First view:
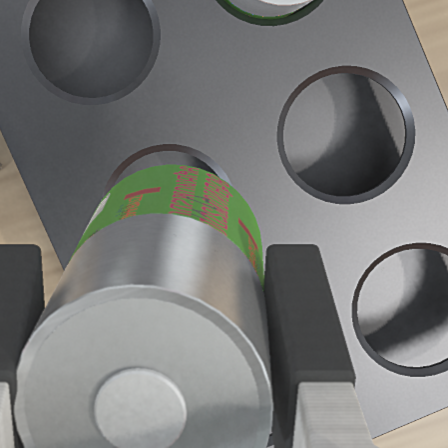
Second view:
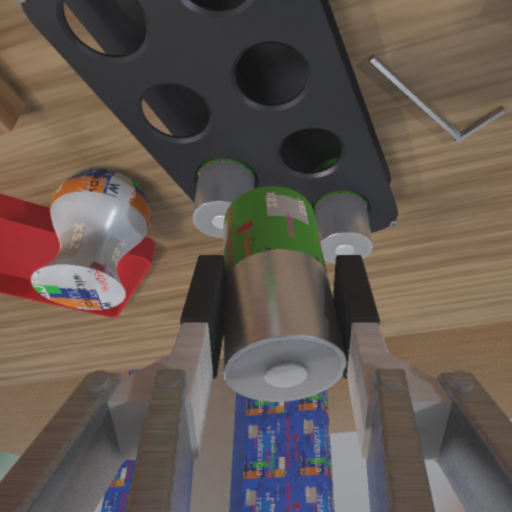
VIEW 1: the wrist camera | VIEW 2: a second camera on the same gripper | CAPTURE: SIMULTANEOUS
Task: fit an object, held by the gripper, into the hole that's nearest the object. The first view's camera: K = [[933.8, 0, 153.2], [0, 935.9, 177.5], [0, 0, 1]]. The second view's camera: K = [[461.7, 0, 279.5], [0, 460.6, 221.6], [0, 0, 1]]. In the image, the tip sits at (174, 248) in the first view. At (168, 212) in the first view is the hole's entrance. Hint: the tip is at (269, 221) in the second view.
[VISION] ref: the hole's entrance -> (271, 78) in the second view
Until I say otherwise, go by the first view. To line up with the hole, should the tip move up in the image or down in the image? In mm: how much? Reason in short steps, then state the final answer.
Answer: Tip at (174, 248), hole at (168, 212)
Gap along the axis ≈ 83.1 mm
Pushed straight in, it lands at (167, 201)
Its miss has a component of 11.6 px up in the image
Scale that way ≈ 3.59 px/mm
Offset = 11.6 / 3.59 = 3.2 mm
=> Down, 3.2 mm
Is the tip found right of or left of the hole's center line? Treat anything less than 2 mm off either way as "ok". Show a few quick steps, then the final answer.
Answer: Tip at (174, 248), hole at (168, 212)
Gap along the axis ≈ 83.1 mm
Pushed straight in, it lands at (167, 201)
Its miss has a component of 1.3 px left
Scale that way ≈ 3.61 px/mm
Offset = 1.3 / 3.61 = 0.4 mm
=> ok
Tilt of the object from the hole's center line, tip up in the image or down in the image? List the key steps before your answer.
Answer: Tip at (174, 248)
50 mm back along its center line: (149, 369)
If it were straight, that would be at (182, 307)
The difference has a component of 63.4 px down in the image
At about 7.24 px/mm, that's 63.4 / 7.24 = 8.8 mm
Its back end leans asin(8.8 / 50) = 10° that way, so its tip points up in the image
=> Up
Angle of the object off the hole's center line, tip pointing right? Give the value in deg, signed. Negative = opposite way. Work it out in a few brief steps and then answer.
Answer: Tip at (174, 248)
50 mm back along its center line: (149, 369)
If it were straight, that would be at (182, 307)
The difference has a component of 33.0 px left
At about 7.35 px/mm, that's 33.0 / 7.35 = 4.5 mm
Its back end leans asin(4.5 / 50) = 5° that way, so its tip points right
=> 5
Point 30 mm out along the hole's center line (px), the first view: (170, 227)
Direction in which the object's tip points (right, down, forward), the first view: [0.09, -0.26, 0.96]
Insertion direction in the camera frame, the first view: [0.00, -0.08, 1.00]
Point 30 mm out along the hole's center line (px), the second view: (270, 120)
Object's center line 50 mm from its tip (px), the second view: (282, 337)
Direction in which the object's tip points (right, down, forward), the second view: [-0.09, -0.66, 0.74]
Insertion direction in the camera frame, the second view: [0.00, -0.79, 0.62]
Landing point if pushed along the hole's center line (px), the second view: (271, 84)
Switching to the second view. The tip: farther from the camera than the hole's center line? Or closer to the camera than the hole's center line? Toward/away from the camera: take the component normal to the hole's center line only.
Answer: Farther
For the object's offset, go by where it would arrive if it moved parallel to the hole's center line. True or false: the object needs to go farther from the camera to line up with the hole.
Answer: False
